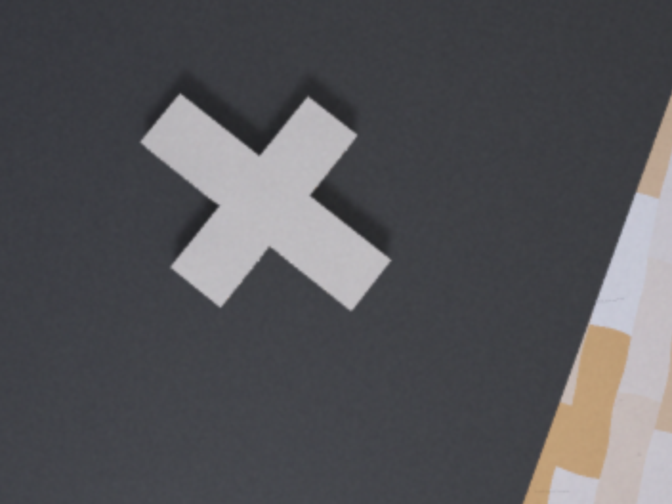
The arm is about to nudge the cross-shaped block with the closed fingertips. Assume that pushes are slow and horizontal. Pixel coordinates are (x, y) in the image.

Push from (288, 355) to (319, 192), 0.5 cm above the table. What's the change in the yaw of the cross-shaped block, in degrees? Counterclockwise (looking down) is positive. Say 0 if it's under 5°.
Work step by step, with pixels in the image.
In the image, it goes mostly up.
The center of mass is at (264, 201).
The push's line passes right of the center of mass.
Pushing up, right of the center of mass, turns it counterclockwise.
Answer: 39
